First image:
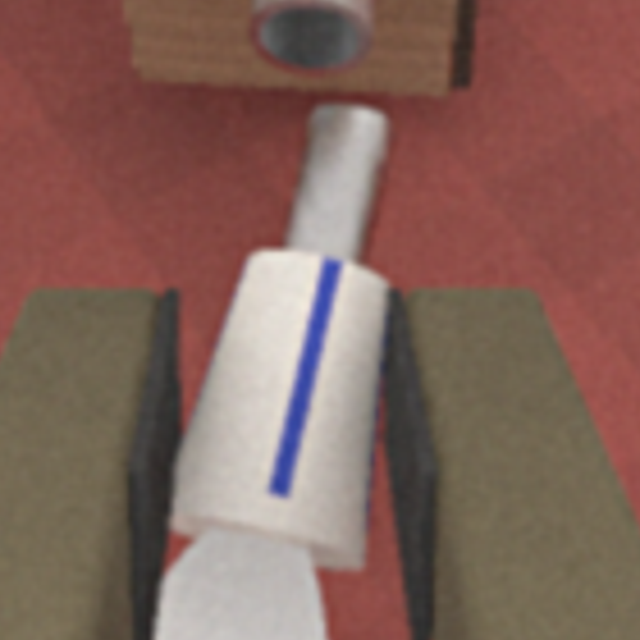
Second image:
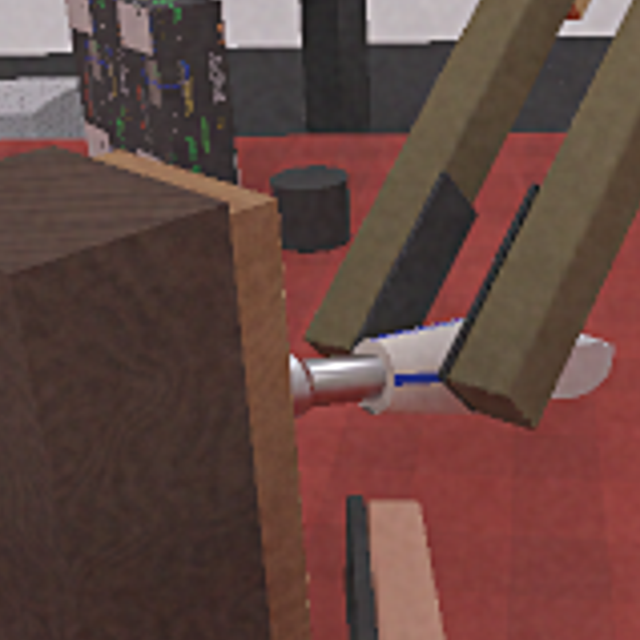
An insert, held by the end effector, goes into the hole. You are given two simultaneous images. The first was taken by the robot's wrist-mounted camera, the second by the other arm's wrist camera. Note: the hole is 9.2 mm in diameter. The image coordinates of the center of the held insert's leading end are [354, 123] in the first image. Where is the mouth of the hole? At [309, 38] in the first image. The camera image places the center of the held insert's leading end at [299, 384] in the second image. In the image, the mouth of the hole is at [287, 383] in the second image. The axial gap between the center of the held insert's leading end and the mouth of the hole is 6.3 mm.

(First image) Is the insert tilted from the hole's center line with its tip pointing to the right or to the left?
Right

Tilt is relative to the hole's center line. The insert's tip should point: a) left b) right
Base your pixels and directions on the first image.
a

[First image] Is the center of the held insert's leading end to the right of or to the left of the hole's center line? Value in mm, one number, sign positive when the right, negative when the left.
+5.1

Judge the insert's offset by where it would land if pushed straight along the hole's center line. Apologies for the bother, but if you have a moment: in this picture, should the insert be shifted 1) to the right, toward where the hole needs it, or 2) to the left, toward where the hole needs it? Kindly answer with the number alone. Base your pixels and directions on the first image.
2

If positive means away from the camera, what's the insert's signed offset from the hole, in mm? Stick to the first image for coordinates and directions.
+4.0 mm

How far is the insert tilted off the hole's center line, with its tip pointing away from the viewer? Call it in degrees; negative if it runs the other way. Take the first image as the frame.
-14.3

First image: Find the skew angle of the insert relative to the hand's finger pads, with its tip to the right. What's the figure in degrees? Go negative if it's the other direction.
+12.7
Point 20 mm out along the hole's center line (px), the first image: [288, 216]
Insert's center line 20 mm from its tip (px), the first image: [309, 323]
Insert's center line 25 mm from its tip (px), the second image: [412, 372]
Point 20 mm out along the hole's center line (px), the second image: [375, 342]
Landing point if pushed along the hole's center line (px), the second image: [271, 397]
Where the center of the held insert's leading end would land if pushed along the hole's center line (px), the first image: [360, 69]
